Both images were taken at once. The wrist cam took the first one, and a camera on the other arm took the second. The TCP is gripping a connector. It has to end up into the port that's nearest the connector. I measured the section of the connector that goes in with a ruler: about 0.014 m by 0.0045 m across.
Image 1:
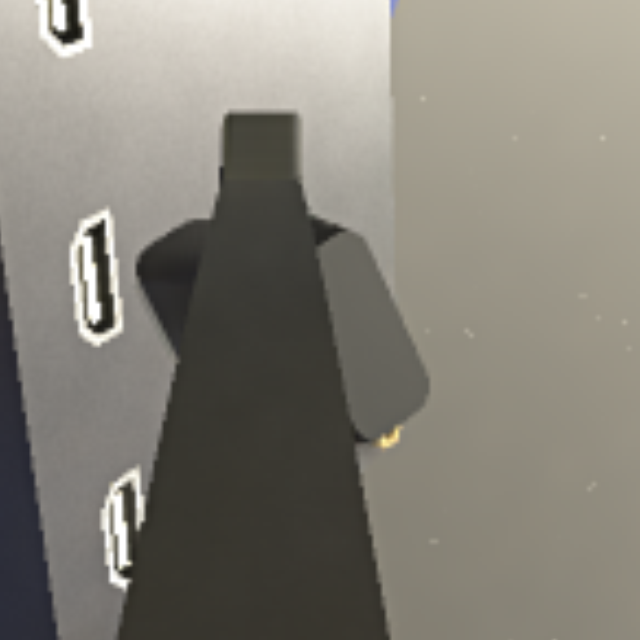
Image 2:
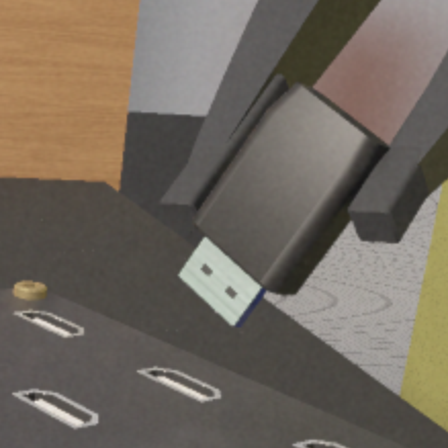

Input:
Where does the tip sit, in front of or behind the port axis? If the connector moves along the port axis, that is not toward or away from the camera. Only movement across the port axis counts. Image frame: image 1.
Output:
in front
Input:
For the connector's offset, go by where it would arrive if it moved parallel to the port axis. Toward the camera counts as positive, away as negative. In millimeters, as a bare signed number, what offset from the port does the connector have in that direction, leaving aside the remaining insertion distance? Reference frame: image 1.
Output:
3.1
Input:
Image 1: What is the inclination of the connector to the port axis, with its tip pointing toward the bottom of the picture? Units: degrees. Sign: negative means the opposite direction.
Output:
+6.2
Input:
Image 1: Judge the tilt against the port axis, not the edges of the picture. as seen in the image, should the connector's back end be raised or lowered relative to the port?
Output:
it should be lowered.
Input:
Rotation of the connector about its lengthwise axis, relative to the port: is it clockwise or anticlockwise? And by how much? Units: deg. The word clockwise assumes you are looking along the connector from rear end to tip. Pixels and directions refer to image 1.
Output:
anticlockwise, 8.9°
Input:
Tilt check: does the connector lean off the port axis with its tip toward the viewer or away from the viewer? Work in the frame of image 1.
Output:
away
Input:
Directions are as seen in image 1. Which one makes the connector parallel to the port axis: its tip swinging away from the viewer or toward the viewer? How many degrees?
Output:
toward, 26.0°
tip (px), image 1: (168, 316)
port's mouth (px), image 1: (95, 281)
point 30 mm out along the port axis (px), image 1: (296, 351)
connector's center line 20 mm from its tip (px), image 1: (260, 325)
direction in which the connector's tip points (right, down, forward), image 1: [-0.52, 0.06, 0.85]
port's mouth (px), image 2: (182, 383)
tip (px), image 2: (211, 302)
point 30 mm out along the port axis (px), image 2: (206, 212)
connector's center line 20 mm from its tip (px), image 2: (280, 205)
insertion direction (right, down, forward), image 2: [-0.09, 0.93, 0.36]
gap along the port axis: 14.6 mm
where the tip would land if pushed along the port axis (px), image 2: (200, 382)
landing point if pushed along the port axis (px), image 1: (75, 284)
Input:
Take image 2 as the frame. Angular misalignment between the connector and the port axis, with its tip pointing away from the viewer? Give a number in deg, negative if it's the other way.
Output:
+2.4
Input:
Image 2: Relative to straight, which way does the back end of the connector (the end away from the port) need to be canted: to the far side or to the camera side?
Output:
Far side
